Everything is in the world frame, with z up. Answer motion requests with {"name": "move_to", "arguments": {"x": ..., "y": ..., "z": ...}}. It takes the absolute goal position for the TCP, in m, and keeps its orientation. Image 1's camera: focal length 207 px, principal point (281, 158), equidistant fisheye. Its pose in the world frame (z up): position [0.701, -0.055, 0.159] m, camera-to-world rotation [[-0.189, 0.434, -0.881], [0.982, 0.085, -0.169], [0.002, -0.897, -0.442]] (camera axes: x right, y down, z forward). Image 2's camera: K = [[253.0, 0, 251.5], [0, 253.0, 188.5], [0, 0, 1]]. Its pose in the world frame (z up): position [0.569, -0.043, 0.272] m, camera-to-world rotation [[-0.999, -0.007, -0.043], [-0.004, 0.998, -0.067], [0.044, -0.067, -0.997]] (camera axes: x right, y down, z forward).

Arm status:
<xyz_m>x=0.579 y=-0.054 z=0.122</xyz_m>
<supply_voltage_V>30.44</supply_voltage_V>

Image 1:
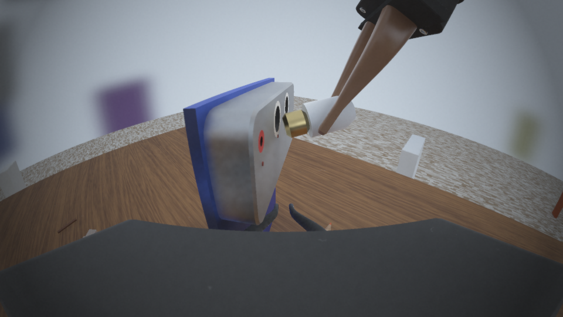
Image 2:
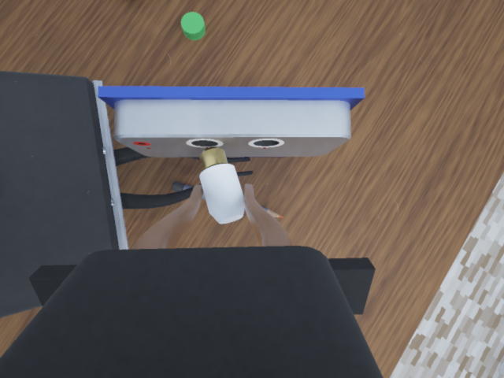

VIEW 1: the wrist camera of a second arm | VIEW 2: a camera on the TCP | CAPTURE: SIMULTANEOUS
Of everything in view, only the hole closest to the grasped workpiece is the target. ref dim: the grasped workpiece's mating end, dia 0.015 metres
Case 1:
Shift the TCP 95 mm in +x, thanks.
{"name": "move_to", "arguments": {"x": 0.674, "y": -0.054, "z": 0.122}}
